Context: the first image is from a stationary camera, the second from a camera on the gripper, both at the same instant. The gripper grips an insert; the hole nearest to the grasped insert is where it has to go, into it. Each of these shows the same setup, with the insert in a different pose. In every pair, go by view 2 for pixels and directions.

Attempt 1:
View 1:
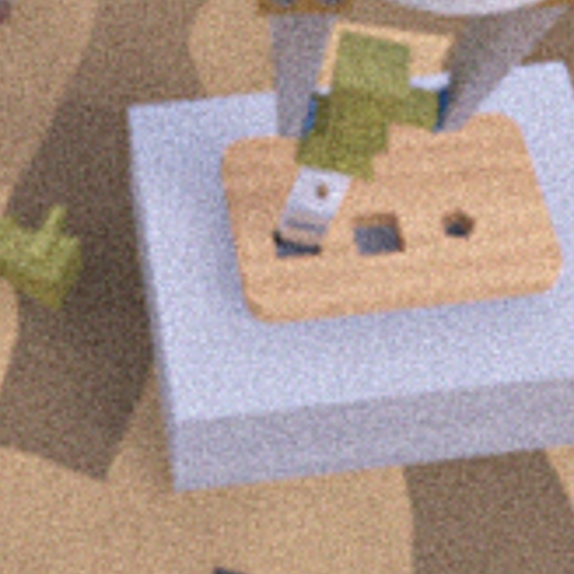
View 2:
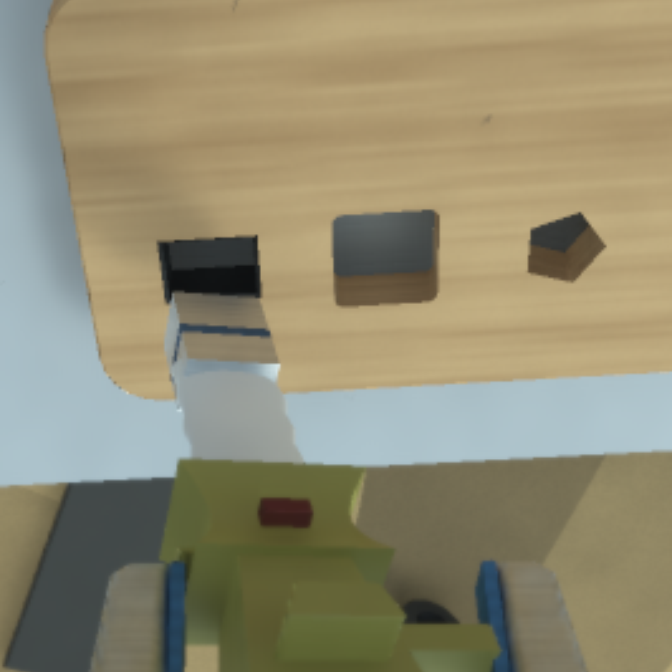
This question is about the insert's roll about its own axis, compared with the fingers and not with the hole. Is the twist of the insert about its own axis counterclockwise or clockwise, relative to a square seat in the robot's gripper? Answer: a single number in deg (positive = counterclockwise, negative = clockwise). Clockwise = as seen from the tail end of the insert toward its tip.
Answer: -10.5
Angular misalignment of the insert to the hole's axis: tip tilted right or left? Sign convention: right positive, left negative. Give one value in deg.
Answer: -9.8
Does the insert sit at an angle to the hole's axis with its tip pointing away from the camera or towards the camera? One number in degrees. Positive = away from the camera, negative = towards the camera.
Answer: +0.9
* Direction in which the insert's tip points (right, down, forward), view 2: [-0.17, -0.71, 0.68]

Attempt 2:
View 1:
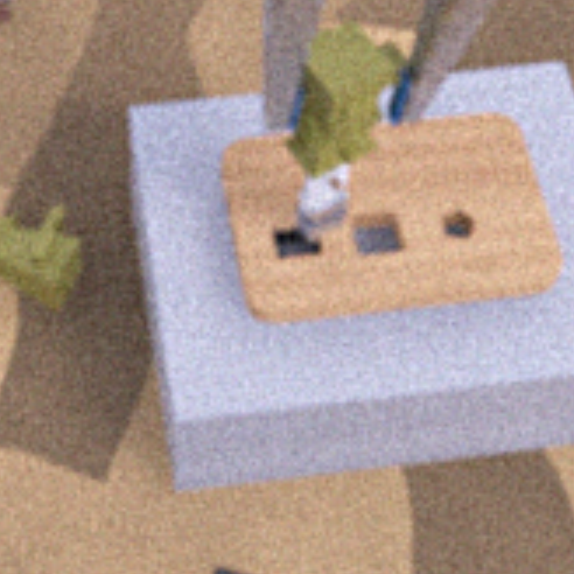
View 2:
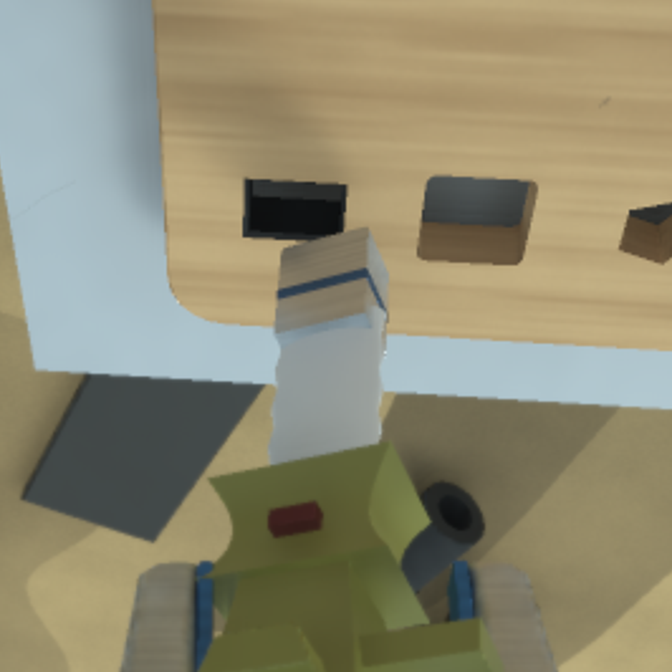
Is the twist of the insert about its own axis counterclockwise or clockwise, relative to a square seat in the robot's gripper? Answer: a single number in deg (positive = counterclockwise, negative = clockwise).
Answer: +22.9
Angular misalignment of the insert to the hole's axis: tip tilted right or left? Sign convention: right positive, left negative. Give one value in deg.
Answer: 0.0
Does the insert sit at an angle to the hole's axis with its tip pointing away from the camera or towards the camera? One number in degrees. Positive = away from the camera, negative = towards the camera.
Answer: 0.0
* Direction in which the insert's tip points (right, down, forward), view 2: [0.08, -0.84, 0.54]
